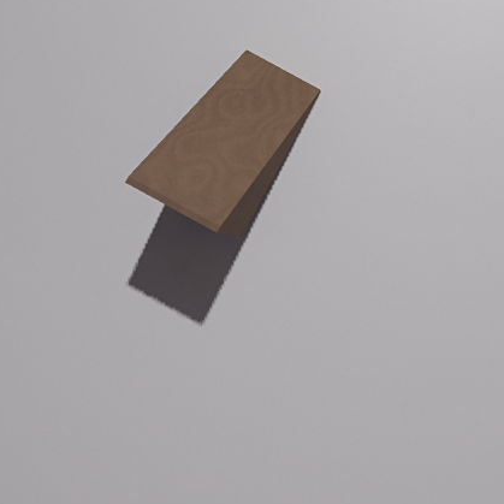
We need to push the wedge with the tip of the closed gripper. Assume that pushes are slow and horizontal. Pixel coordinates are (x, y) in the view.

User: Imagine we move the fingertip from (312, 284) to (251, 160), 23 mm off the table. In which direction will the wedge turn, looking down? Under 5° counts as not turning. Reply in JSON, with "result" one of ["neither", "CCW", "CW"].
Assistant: {"result": "CCW"}
